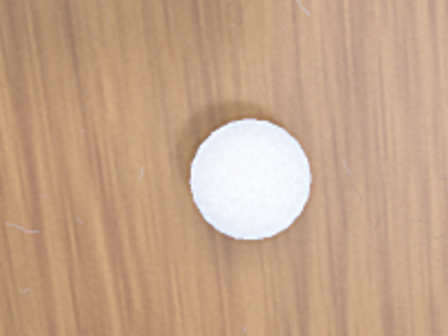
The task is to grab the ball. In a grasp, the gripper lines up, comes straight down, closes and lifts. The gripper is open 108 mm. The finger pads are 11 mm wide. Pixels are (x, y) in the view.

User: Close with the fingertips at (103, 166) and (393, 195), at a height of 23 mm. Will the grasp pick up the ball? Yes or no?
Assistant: Yes
